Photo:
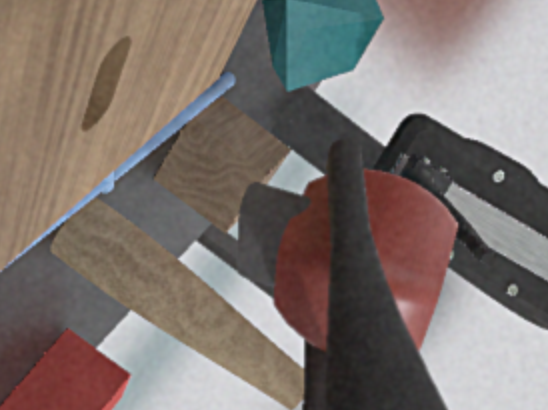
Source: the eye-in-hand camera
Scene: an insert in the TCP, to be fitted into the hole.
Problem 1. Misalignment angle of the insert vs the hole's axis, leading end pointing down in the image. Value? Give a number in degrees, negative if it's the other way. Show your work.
Leading end at (245, 230)
20 mm back along its center line: (376, 269)
If it were straight, that would be at (353, 312)
The difference has a component of 48.1 px up in the image
At about 6.88 px/mm, that's 48.1 / 6.88 = 7.0 mm
Its back end leans asin(7.0 / 20) = 20° that way, so its leading end points down in the image
So: +20
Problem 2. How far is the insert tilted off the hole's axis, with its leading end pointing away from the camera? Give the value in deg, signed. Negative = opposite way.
+11
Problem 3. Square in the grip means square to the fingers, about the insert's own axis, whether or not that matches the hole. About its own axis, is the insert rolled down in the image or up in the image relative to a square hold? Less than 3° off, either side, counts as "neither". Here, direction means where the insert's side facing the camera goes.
down
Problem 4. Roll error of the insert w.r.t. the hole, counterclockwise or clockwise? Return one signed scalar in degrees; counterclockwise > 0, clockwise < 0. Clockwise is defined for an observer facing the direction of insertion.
+1
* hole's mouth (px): (105, 86)
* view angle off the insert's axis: 77°
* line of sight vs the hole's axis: 73°
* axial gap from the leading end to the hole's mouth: 29.2 mm
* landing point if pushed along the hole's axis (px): (81, 105)
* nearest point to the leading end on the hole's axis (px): (264, 207)
